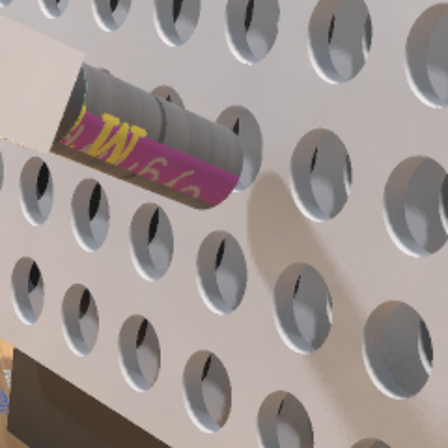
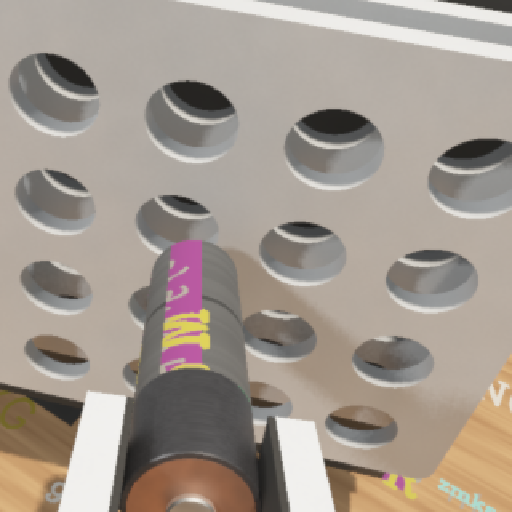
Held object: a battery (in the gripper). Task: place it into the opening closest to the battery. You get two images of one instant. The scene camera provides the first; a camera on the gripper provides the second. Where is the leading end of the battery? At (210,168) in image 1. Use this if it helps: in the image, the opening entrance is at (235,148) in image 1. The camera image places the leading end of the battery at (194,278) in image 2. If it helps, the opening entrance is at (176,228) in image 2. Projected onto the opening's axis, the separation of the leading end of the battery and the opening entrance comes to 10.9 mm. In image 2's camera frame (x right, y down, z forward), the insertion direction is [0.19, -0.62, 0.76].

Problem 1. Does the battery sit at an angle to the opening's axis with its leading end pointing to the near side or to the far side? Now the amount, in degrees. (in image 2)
19 degrees to the far side
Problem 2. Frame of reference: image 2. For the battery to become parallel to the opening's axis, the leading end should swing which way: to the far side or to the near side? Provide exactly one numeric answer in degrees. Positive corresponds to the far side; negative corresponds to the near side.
-19
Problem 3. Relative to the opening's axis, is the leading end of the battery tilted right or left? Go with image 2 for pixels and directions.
Left
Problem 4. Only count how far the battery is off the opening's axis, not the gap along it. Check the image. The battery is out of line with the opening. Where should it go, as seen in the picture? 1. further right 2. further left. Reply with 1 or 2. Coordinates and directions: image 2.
2
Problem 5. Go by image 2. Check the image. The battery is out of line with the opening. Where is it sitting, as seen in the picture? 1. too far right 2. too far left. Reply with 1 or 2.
1
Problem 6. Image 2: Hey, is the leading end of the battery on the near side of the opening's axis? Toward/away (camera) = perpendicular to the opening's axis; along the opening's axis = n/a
No
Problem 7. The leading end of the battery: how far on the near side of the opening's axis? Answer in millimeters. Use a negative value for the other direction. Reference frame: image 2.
-2
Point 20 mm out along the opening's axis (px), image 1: (160,149)
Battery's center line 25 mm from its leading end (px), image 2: (193,341)
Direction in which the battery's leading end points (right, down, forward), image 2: [0.03, -0.36, 0.93]
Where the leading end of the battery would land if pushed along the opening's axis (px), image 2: (202,244)
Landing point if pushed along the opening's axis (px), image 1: (251,167)
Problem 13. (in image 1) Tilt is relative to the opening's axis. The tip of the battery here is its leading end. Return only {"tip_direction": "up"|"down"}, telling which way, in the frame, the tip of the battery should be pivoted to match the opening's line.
{"tip_direction": "up"}
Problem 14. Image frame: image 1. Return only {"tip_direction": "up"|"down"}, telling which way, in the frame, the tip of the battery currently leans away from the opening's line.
{"tip_direction": "down"}
